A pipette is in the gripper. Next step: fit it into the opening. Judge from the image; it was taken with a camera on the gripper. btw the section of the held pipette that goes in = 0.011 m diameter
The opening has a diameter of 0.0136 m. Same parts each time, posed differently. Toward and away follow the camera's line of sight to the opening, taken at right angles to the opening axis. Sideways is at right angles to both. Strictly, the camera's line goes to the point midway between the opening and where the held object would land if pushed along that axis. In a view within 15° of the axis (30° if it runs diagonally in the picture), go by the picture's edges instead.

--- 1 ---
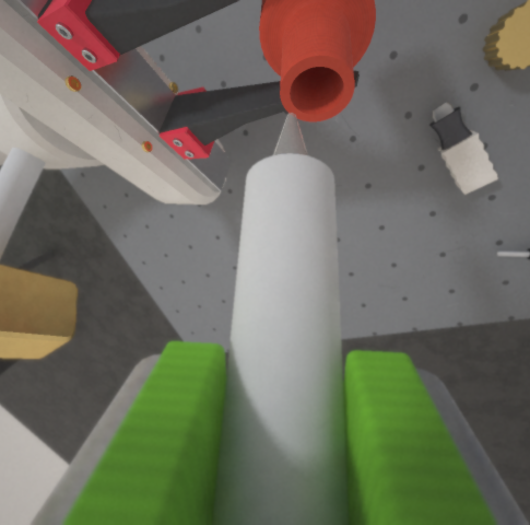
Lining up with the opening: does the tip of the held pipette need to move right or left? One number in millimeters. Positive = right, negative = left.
6.1

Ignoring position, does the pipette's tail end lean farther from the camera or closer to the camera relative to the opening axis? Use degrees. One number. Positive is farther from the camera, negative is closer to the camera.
0

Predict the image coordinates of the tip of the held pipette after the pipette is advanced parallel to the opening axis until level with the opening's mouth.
(292, 93)

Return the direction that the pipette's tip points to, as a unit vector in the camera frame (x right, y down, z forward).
[0.05, -0.93, 0.37]

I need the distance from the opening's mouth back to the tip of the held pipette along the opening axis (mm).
7.8 mm

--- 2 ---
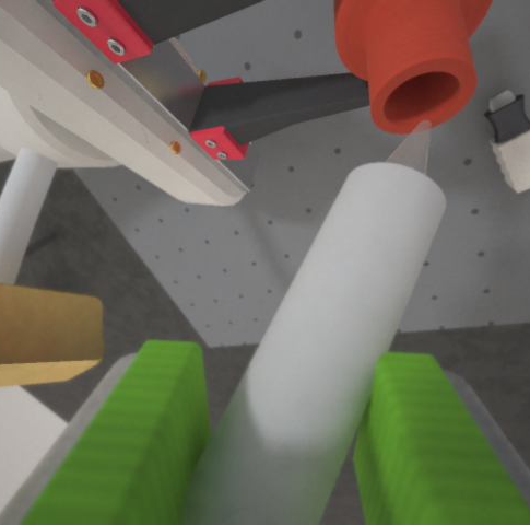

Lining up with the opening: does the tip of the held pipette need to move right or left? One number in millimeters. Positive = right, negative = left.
-0.4

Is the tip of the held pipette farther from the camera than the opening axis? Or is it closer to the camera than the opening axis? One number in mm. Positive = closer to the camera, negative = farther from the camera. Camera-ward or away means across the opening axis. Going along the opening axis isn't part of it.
-6.4

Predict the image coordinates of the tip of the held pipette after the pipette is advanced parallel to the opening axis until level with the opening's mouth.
(425, 121)

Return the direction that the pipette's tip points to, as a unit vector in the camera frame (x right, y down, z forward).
[0.48, -0.84, 0.25]

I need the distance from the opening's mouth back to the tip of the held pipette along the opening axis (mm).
0.6 mm
